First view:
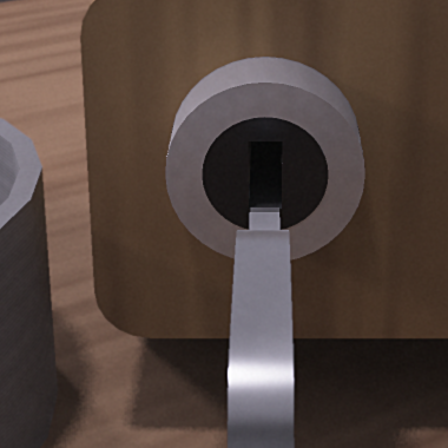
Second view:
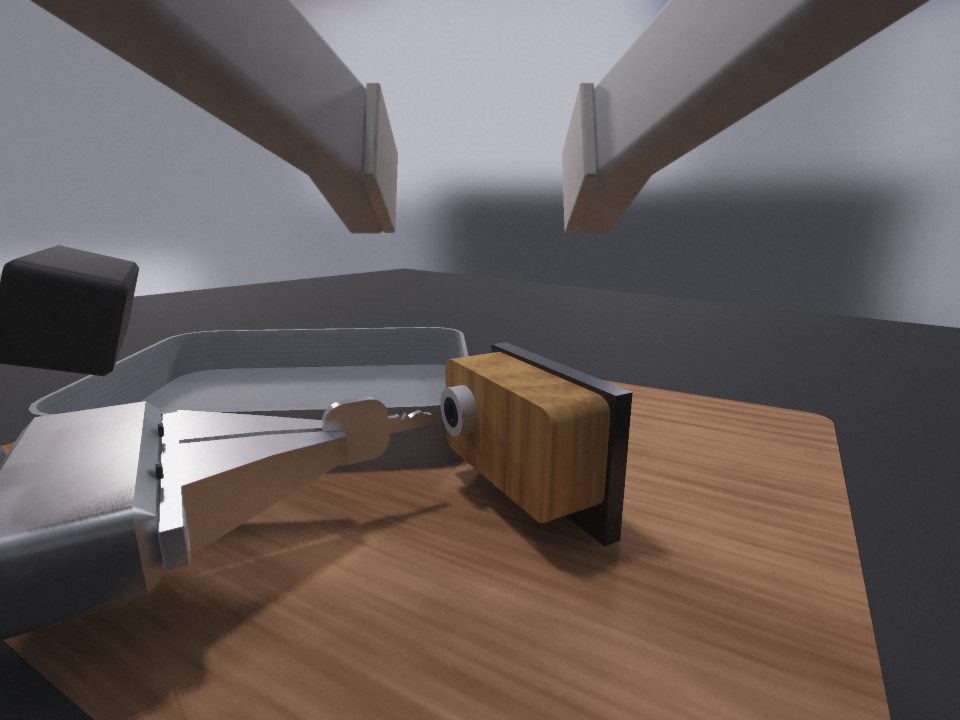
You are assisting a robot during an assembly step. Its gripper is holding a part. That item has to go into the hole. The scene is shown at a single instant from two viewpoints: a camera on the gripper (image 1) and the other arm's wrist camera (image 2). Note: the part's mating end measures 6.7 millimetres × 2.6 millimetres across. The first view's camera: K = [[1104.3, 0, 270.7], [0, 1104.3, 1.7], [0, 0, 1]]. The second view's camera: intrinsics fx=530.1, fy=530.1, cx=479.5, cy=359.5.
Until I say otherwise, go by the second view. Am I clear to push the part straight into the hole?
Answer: Yes. It's lined up and straight, so guide it straight in.

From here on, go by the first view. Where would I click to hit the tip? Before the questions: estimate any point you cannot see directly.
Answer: (264, 217)

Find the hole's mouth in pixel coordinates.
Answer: (265, 175)

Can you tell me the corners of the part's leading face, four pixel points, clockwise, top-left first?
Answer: (250, 207), (279, 207), (279, 227), (250, 227)

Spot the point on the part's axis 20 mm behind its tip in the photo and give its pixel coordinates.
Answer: (263, 346)

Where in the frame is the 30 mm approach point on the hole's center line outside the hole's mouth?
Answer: (263, 356)

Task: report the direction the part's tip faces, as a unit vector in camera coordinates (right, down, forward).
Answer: [0.00, -0.30, 0.95]

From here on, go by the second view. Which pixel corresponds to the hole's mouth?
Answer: (450, 412)

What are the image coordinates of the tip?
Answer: (430, 415)

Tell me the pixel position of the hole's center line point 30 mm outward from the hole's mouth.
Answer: (380, 426)

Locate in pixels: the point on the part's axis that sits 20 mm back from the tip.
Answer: (382, 425)

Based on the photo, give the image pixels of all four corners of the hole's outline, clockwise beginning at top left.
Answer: (448, 402), (452, 404), (452, 422), (449, 419)

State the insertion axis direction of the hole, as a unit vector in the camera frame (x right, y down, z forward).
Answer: [0.87, -0.13, 0.47]

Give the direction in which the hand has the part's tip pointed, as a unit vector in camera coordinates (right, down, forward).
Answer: [0.87, -0.13, 0.47]

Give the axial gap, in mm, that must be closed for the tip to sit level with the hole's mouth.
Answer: 9.0 mm

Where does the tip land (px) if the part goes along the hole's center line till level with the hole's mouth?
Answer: (450, 411)

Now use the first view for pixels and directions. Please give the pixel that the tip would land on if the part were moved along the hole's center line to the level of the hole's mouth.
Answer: (265, 173)

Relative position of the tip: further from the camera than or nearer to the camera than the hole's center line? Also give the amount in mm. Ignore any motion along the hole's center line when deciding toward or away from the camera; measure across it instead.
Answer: 0.2 mm nearer
